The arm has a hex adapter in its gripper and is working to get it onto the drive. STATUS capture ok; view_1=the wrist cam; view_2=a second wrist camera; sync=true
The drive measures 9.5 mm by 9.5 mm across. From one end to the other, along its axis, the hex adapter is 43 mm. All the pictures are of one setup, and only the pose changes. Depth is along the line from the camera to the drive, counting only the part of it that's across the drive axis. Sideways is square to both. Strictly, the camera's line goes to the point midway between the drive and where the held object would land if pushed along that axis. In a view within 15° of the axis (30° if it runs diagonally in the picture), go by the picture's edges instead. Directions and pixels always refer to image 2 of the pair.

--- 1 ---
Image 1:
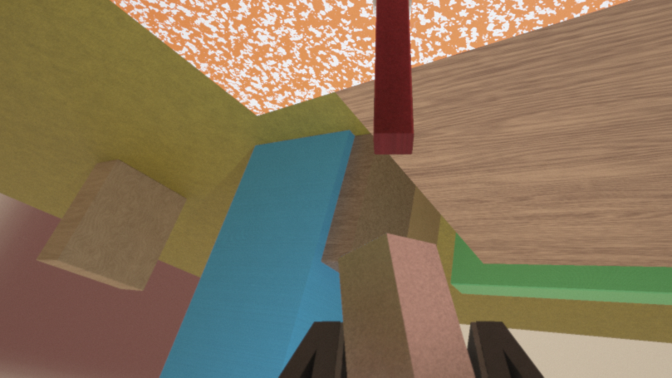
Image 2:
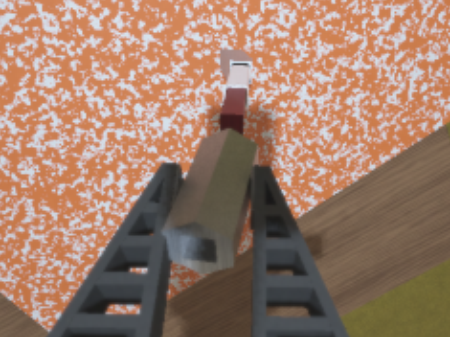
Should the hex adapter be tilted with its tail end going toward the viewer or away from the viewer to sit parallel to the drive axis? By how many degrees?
toward, 19°
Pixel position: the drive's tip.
(231, 125)
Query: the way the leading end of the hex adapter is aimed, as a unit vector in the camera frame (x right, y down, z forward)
[0.14, -0.64, 0.75]

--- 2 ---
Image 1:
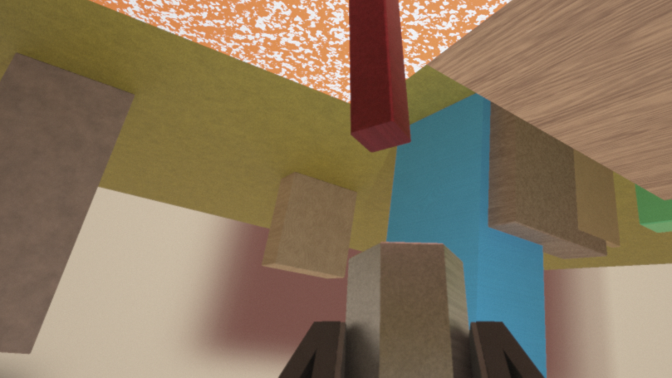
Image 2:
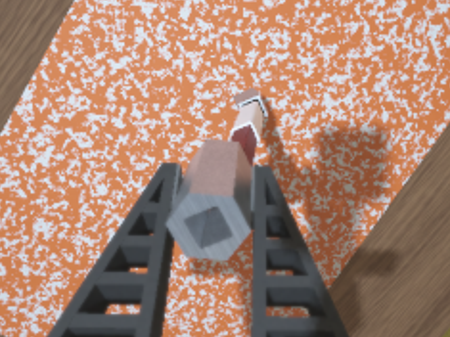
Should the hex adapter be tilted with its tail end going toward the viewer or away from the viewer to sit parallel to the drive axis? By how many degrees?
toward, 3°
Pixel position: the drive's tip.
(236, 166)
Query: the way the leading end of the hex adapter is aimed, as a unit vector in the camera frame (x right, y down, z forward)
[-0.02, -0.40, 0.92]

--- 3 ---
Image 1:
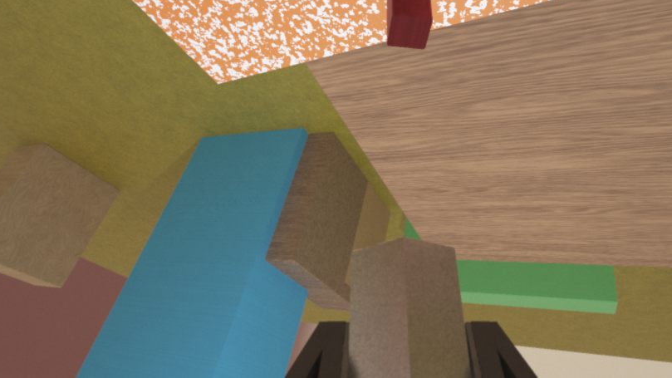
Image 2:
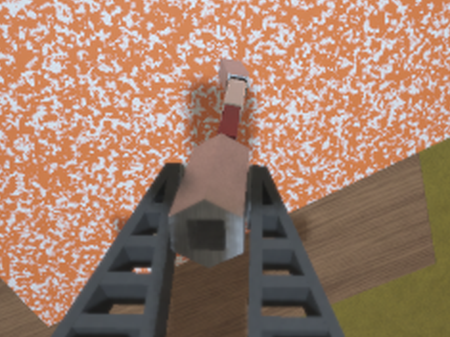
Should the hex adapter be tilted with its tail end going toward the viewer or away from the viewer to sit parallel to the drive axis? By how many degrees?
toward, 4°
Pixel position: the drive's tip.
(225, 144)
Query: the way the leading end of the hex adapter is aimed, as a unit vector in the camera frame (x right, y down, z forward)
[0.01, -0.47, 0.88]

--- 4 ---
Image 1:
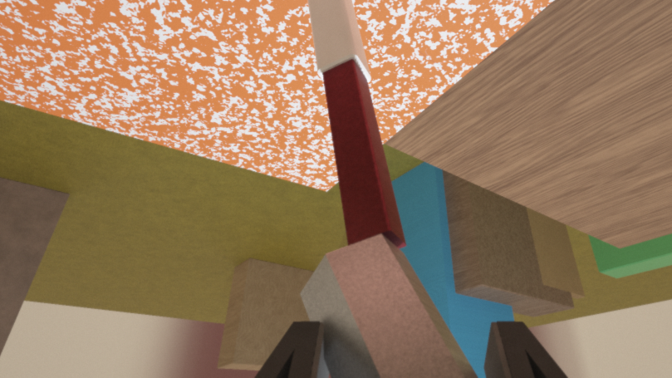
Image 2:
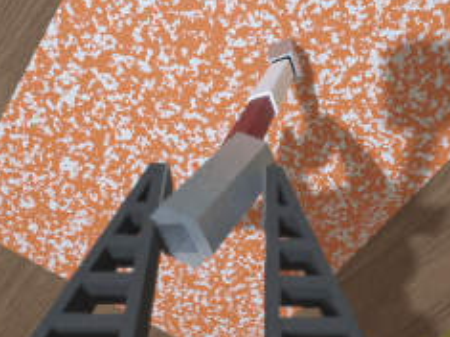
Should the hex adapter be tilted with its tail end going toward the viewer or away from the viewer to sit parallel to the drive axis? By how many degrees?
toward, 13°
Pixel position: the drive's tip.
(237, 153)
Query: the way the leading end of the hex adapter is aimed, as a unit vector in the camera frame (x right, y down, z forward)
[0.43, -0.53, 0.73]

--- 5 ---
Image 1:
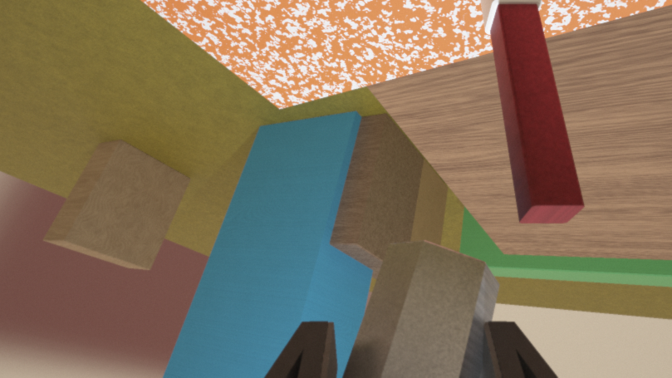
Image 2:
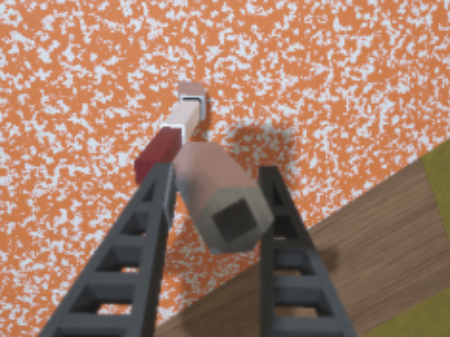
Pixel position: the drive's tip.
(147, 172)
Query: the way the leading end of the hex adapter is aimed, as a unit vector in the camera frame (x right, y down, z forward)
[-0.35, -0.34, 0.87]

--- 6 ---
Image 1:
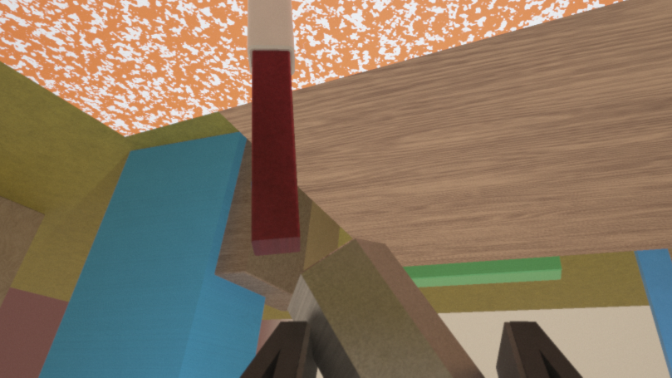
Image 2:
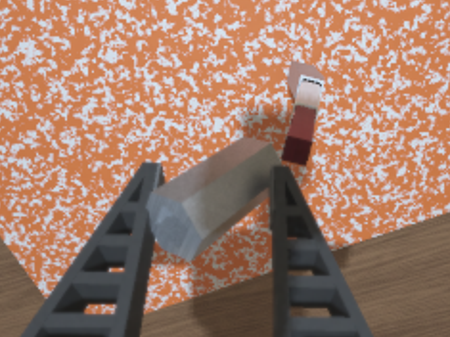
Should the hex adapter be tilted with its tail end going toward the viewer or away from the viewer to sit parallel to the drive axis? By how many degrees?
toward, 15°
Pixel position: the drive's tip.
(296, 150)
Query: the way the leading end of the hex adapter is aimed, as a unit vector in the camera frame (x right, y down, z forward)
[0.55, -0.42, 0.72]
